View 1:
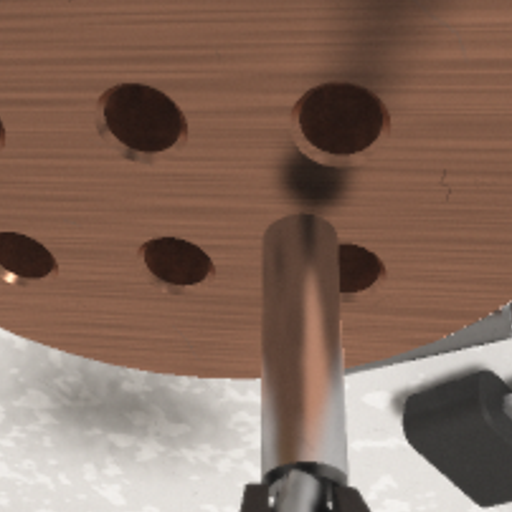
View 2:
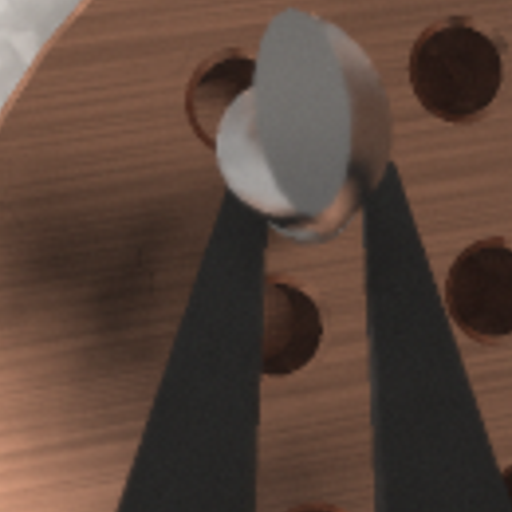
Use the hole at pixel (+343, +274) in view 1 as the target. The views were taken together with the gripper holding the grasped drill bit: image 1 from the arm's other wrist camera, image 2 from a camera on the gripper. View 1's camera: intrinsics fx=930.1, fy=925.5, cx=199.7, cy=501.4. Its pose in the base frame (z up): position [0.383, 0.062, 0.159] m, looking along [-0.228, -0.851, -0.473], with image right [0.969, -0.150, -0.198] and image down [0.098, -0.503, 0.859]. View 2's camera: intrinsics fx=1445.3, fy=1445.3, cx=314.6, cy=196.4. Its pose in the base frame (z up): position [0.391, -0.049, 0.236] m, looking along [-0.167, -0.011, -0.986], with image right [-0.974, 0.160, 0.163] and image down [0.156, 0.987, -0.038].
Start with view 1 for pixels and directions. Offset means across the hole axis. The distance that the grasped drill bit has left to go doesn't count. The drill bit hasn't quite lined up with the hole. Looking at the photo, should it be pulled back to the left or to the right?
It should be pulled back to the right.
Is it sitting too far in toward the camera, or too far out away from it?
Too far in toward the camera
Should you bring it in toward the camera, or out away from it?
Out away from it
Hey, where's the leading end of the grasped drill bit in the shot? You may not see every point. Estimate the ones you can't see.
[299, 235]
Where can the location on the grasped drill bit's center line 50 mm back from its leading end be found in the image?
[304, 495]
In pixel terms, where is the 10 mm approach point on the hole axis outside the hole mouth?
[336, 315]
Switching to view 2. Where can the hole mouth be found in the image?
[241, 102]
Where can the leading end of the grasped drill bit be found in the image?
[309, 199]
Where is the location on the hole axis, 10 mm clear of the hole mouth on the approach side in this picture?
[249, 94]
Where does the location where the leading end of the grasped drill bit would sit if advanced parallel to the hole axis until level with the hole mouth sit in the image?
[302, 201]
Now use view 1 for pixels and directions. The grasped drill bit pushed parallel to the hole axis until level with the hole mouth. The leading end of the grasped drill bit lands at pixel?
[304, 210]
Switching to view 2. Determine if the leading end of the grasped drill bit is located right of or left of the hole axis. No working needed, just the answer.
right
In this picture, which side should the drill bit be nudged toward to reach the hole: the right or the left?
It should be nudged toward the left.
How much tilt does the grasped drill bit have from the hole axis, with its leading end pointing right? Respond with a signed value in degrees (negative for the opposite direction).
9
